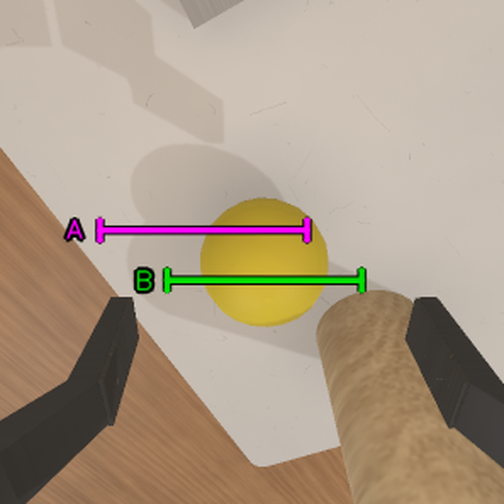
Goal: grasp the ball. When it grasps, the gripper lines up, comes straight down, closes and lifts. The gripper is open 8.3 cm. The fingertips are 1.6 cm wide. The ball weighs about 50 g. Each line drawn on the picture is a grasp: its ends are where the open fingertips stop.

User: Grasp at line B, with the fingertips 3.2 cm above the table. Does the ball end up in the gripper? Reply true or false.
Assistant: true
